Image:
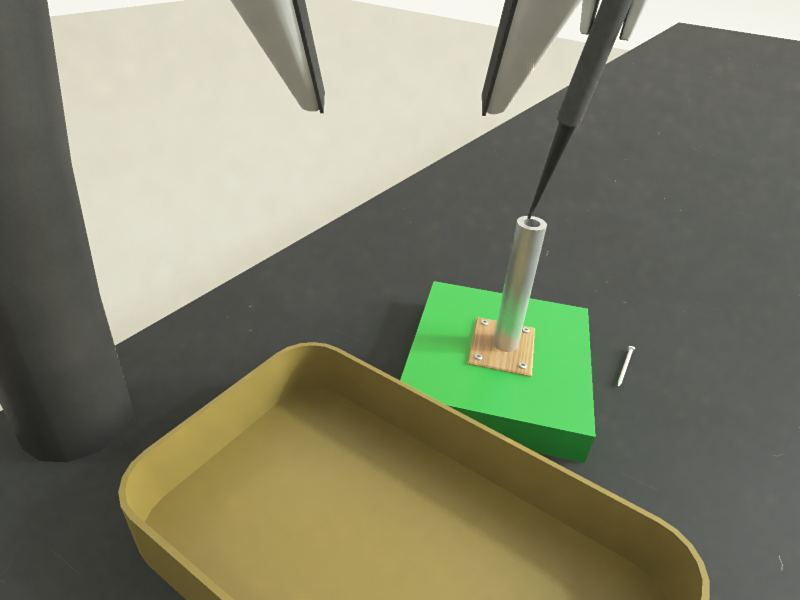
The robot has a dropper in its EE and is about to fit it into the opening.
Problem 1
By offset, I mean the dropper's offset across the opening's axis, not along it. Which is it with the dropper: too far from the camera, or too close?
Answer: Too far from the camera, 2.0 mm.

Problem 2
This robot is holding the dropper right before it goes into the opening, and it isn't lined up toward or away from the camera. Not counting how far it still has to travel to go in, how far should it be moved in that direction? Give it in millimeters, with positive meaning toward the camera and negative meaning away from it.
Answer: +2.0 mm

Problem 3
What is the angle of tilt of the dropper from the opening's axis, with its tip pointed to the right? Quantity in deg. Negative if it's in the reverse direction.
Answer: -8.8

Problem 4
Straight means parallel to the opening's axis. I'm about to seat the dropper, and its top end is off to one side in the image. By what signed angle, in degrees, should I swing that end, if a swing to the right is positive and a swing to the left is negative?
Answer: -8.8°

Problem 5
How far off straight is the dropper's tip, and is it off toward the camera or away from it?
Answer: 1.6°, away from the camera
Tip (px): x=528, y=218
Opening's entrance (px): x=531, y=222
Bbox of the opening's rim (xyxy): [523, 218, 540, 227]
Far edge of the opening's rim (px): x=532, y=219
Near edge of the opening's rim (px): x=531, y=226
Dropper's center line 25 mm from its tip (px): x=546, y=174
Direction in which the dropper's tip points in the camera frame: [-0.19, 0.75, 0.64]
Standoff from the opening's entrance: 1.2 mm
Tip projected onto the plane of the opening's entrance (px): x=528, y=220
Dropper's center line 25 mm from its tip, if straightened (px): x=538, y=172
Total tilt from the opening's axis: 9.0 degrees
